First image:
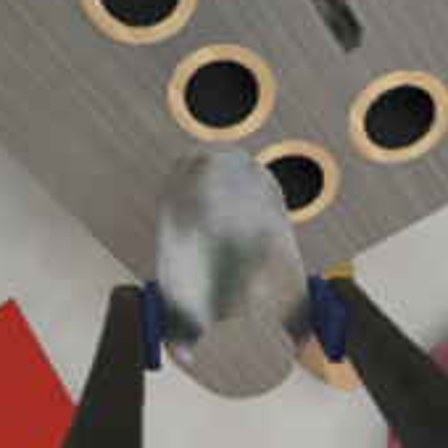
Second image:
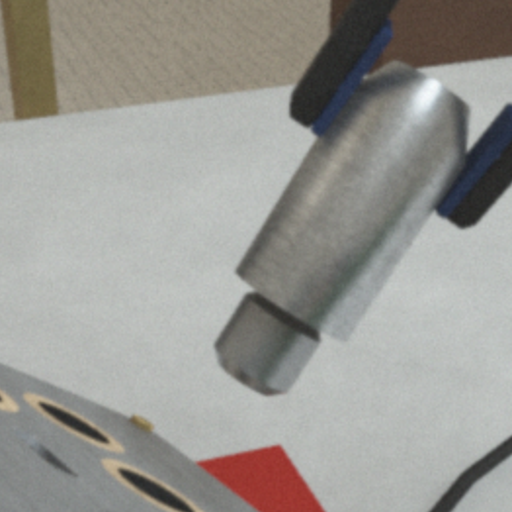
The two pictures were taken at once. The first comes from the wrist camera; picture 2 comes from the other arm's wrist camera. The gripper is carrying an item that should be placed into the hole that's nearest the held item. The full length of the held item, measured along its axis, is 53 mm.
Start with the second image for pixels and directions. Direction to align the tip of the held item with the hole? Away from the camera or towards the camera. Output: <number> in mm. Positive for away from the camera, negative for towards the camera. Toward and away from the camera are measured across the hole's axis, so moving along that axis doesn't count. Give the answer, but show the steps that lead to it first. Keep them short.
The second image: tip at (244, 378), hole at (156, 491)
The first image: tip at (213, 172), hole at (221, 94)
Let g be the gap along the axis, d the offset away from the second image's camera, and s the offset to the right in the second image
s ≈ 3.0 mm
In the second image it looks 23.1 mm out along the axis: 0.98 g + 0.18 d = 23.1
In the first image it looks 12.7 mm out along the axis: 0.5 g + 0.8 d - 0.34 s = 12.7
Solving: g = 23.1 mm, d = 2.7 mm
So: -2.7
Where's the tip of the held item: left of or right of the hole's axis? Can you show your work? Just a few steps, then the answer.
Tip at (244, 378), hole at (156, 491)
Gap along the axis ≈ 23.0 mm
Pushed straight in, it lands at (173, 498)
Its miss has a component of 18.4 px right
Scale that way ≈ 6.05 px/mm
Offset = 18.4 / 6.05 = 3.0 mm
So: Right
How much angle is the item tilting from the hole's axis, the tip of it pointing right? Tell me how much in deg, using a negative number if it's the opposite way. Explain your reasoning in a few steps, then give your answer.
Tip at (244, 378)
50 mm back along its center line: (420, 103)
If it were straight, that would be at (406, 102)
The difference has a component of 11.9 px right
At about 6.49 px/mm, that's 11.9 / 6.49 = 1.8 mm
Its back end leans asin(1.8 / 50) = 2° that way, so its tip points left
So: -2
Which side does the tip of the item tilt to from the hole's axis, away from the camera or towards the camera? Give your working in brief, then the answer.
If it were straight, the item would be seen about 87° from end-on
It's seen about 80° from end-on
Its back end leans 87 - 80 = 7° towards the camera, so its tip points away from the camera
So: Away
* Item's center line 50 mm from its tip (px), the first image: (240, 345)
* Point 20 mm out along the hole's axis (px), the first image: (231, 152)
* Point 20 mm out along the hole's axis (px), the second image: (218, 386)
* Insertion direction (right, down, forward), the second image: [-0.50, 0.85, 0.14]
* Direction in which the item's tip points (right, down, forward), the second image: [-0.51, 0.82, 0.26]
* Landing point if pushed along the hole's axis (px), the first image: (203, 104)
